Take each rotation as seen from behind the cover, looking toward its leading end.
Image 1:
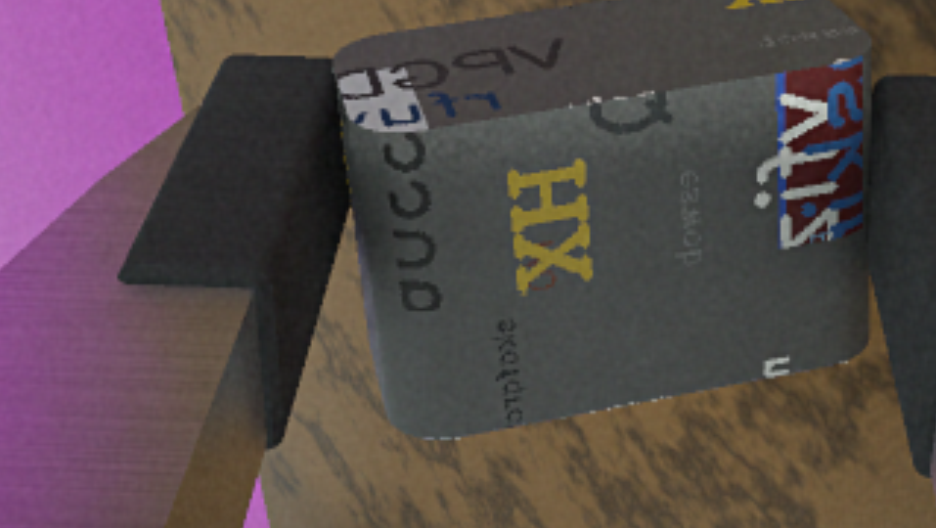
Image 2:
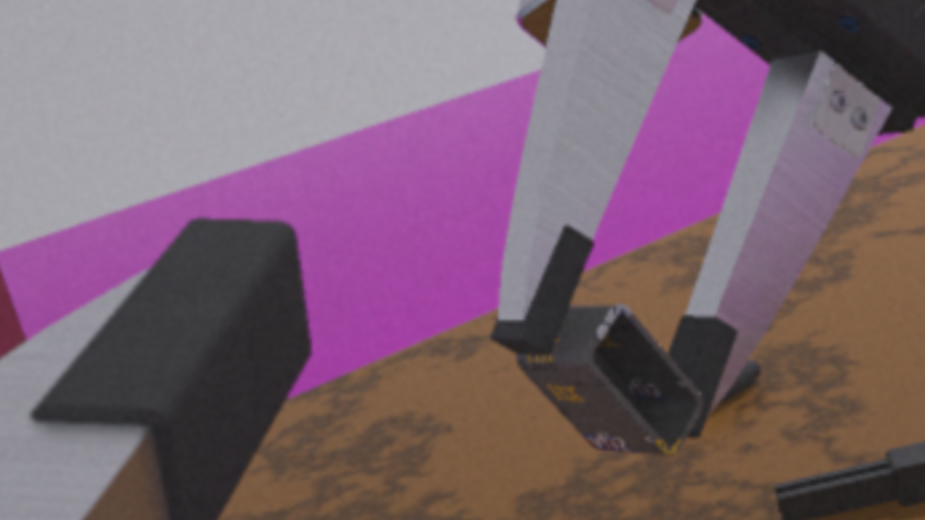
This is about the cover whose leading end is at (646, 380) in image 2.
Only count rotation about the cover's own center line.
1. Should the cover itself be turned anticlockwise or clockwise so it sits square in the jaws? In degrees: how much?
clockwise, 16°
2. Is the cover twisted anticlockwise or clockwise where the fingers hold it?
anticlockwise
